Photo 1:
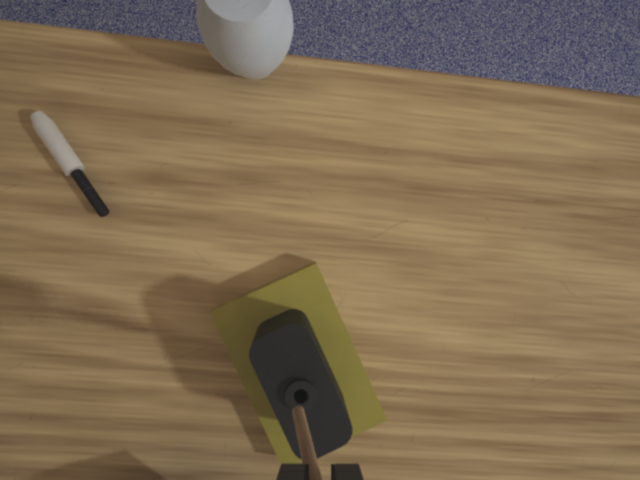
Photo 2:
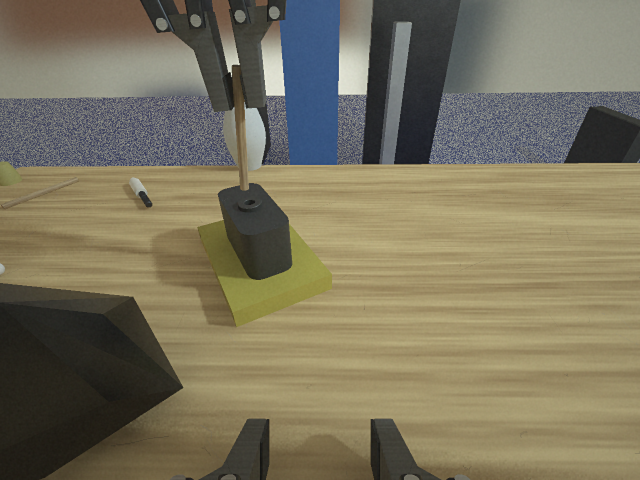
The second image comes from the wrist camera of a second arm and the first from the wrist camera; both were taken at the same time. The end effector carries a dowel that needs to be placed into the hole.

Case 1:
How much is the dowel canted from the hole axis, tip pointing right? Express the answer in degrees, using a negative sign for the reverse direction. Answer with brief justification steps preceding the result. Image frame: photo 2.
Tip at [244, 188]
50 mm back along its center line: [239, 108]
If it were straight, that would be at [230, 106]
The difference has a component of 8.7 px right
At about 1.87 px/mm, that's 8.7 / 1.87 = 4.7 mm
Its rear end leans asin(4.7 / 50) = 5° that way, so its tip points left
=> -5

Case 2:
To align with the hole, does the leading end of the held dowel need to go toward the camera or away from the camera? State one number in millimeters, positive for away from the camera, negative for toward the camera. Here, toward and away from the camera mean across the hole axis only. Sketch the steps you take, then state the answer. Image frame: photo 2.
Photo 2: tip at [244, 188], hole at [249, 202]
Photo 1: tip at [298, 411], hole at [300, 396]
Let g be the gap along the axis, d the offset away from photo 2's camera, and s the offset to the right in photo 2
s ≈ -1.7 mm
In photo 2 it looks 8.9 mm out along the axis: 0.88 g + 0.48 d = 8.9
In photo 1 it looks 6.1 mm out along the axis: 0.39 g - 0.91 d - 0.13 s = 6.1
Solving: g = 11.1 mm, d = -1.7 mm
=> 1.7

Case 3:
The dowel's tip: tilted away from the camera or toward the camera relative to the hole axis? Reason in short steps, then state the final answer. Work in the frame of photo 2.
If it were straight, the dowel would be seen about 64° from end-on
It's seen about 60° from end-on
Its rear end leans 64 - 60 = 4° toward the camera, so its tip points away from the camera
=> away

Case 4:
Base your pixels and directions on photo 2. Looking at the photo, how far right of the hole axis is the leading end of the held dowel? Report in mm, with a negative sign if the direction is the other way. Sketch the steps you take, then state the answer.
Tip at [244, 188], hole at [249, 202]
Gap along the axis ≈ 11.0 mm
Pushed straight in, it lands at [247, 203]
Its miss has a component of 2.6 px left
Scale that way ≈ 1.54 px/mm
Offset = 2.6 / 1.54 = 1.7 mm
=> -1.7
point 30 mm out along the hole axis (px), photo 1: [301, 427]
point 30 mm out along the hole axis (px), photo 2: [242, 159]
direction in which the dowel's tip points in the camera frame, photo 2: [-0.09, 0.78, 0.62]
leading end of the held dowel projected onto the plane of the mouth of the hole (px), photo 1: [297, 400]

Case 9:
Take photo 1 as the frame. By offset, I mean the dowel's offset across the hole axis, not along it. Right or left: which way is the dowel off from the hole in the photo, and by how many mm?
Left, 1.4 mm

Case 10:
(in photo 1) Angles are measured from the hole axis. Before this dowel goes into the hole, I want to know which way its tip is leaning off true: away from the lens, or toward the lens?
Toward the lens

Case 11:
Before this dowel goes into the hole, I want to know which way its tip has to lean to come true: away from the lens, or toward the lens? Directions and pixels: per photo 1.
Away from the lens
